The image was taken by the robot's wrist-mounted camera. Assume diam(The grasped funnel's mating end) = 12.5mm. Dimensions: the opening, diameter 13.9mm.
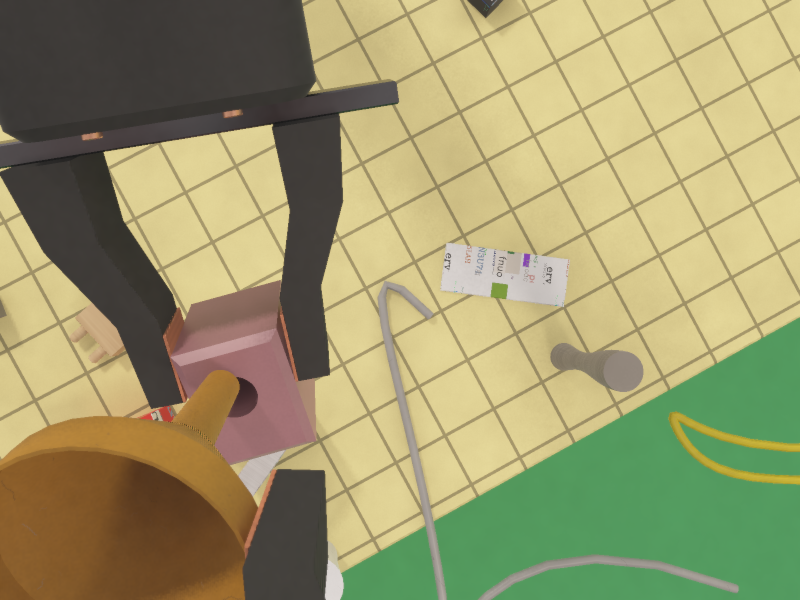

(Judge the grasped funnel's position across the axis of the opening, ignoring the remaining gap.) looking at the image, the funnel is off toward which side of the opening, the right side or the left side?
the left side
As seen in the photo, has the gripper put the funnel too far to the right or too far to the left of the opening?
It has put it too far to the left.
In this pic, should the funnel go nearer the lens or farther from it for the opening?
Farther
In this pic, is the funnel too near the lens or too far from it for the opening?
Too near
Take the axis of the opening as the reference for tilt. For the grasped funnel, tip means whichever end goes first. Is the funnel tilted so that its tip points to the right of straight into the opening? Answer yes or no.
yes
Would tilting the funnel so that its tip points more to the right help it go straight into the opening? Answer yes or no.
no
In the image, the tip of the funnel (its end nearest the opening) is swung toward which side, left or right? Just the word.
right
